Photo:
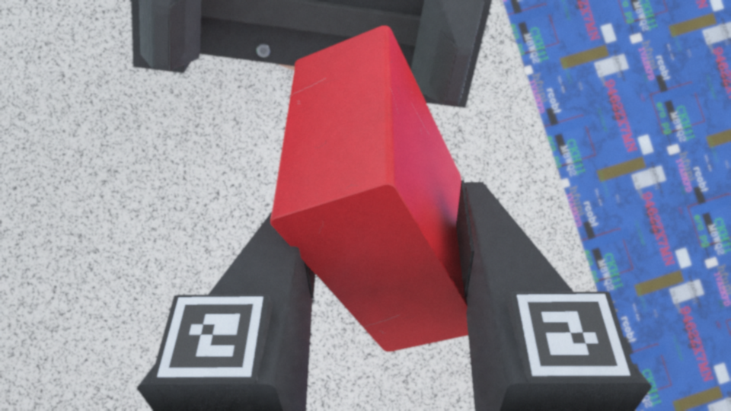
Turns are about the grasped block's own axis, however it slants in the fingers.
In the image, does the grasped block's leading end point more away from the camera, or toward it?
Away
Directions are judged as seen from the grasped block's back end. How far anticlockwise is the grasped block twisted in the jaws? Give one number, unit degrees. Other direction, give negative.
+23
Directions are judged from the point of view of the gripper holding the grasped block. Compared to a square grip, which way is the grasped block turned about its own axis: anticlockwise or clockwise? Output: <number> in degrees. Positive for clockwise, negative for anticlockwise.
-23
